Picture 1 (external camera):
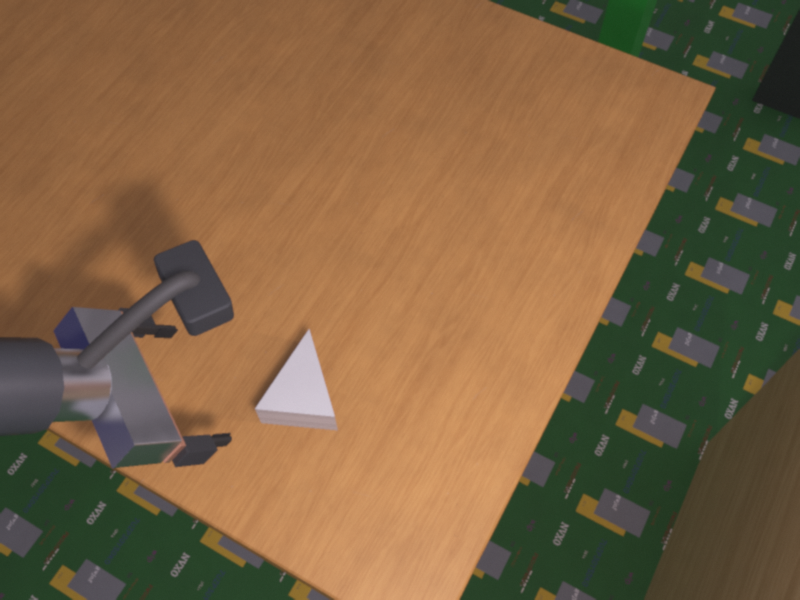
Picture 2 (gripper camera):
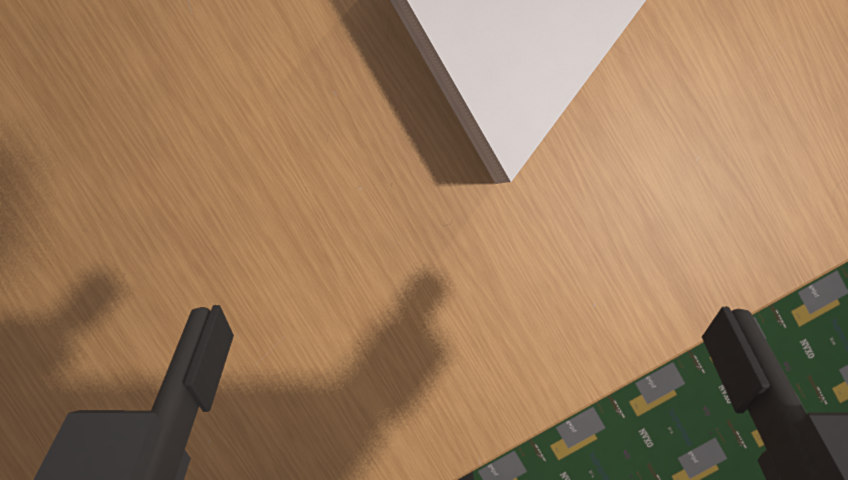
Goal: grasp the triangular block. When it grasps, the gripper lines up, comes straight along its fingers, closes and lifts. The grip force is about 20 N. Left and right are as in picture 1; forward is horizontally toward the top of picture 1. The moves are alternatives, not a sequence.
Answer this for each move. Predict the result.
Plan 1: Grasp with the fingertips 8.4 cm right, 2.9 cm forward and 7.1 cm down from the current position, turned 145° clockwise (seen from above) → It's held firmly, and lifts cleanly.
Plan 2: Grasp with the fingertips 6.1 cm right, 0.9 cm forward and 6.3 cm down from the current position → It slips out of the fingers as they lift.
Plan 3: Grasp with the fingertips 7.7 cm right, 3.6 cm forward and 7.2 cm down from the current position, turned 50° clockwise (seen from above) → It's held firmly, and lifts cleanly.
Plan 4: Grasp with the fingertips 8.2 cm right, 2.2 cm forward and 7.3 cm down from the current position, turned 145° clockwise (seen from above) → It's held firmly, and lifts cleanly.
